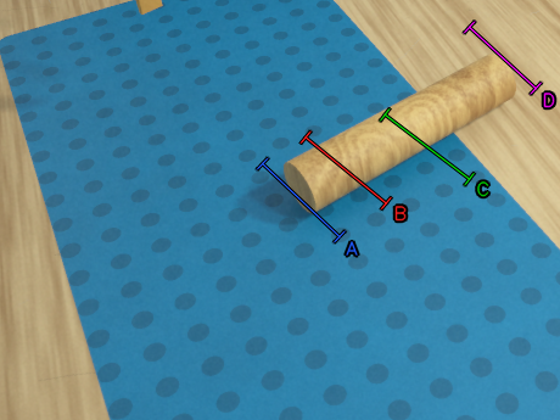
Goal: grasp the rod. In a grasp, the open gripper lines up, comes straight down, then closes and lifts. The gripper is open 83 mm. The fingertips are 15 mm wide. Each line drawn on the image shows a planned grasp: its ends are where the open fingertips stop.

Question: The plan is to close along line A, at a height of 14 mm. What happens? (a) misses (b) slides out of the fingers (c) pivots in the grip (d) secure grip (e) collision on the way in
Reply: d
